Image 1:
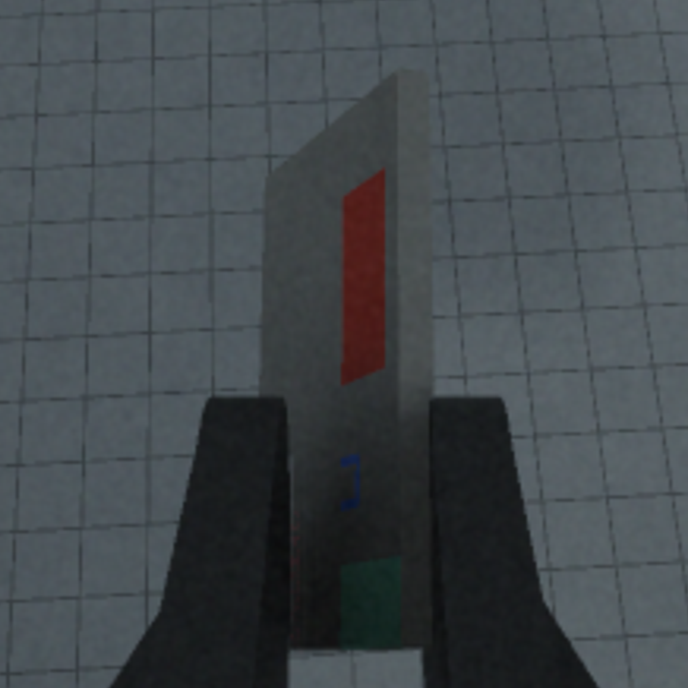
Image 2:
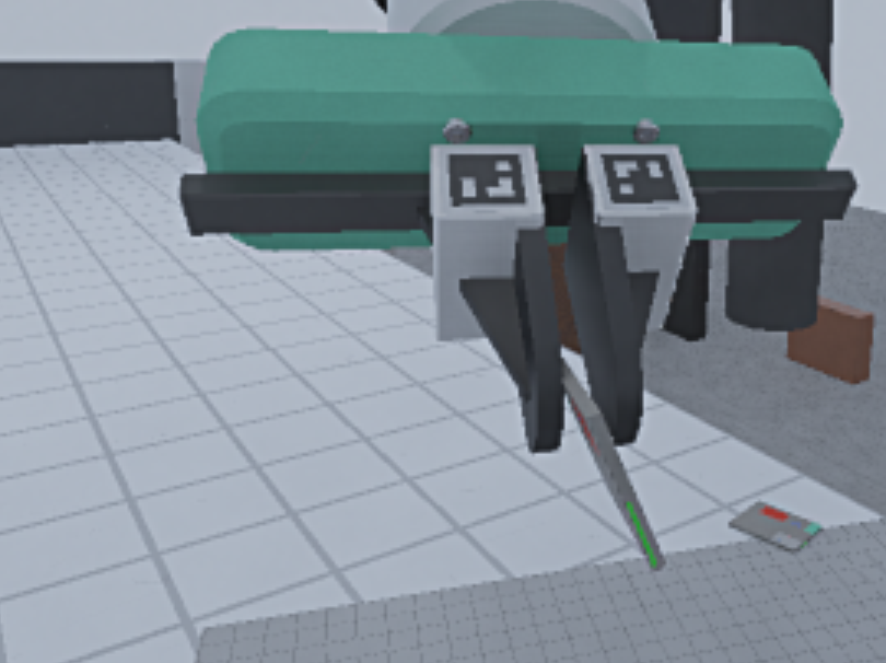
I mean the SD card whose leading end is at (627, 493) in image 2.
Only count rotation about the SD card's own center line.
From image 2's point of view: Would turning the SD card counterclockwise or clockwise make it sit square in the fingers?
Clockwise
